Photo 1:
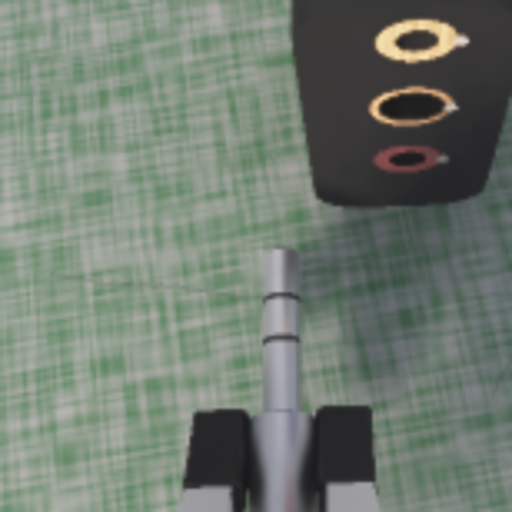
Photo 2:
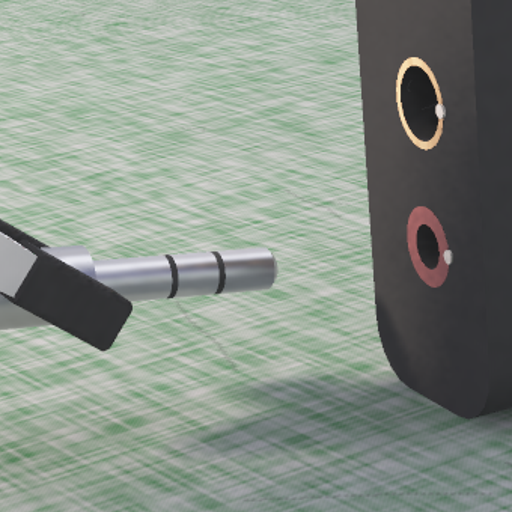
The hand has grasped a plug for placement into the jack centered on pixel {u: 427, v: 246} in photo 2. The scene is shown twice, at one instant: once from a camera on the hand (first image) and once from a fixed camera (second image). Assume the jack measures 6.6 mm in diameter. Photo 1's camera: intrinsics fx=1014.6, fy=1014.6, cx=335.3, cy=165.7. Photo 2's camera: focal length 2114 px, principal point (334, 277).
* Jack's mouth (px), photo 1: (407, 159)
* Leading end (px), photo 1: (281, 251)
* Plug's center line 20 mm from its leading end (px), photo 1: (282, 360)
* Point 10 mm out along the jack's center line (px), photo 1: (410, 212)
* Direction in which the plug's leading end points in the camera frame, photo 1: [-0.03, -0.87, 0.50]
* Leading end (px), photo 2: (271, 268)
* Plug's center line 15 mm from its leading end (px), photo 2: (179, 275)
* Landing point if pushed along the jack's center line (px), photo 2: (354, 249)
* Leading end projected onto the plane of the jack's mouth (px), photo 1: (281, 176)

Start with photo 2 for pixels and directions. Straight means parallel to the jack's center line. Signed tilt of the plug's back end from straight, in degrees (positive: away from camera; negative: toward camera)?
-3°

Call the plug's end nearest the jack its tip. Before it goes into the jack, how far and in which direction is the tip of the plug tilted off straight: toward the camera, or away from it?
3° away from the camera

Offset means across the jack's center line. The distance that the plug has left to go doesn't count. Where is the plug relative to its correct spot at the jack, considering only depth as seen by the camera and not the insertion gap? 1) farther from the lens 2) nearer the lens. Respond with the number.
1

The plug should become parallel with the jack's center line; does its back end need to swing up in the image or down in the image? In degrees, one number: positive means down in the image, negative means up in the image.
7

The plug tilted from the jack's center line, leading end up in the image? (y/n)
No

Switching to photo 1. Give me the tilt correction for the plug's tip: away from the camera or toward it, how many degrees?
Toward the camera, 8°

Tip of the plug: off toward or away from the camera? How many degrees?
Away, 8°
